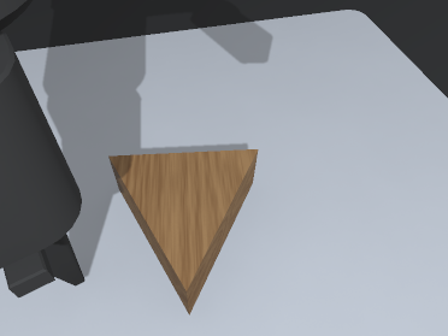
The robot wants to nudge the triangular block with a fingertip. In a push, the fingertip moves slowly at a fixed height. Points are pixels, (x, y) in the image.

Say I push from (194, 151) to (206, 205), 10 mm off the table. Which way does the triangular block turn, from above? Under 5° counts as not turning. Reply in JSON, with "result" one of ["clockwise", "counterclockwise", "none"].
{"result": "clockwise"}
